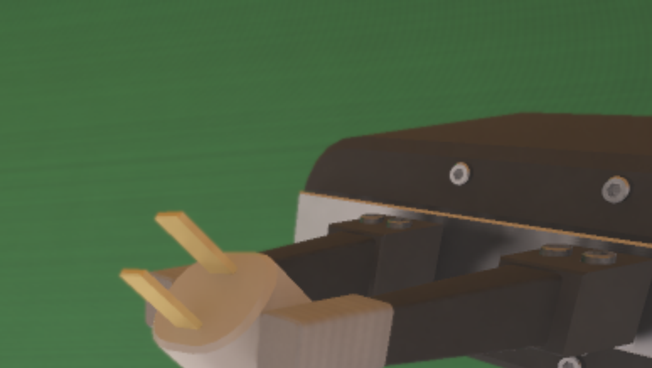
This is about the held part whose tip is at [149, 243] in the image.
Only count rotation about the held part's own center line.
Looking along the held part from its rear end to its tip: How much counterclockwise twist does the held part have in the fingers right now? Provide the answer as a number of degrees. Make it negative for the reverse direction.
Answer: -10.2
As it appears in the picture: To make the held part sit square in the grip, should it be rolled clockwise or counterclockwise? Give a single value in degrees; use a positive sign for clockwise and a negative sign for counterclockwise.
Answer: 10.2
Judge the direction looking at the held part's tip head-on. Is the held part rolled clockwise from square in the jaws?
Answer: no
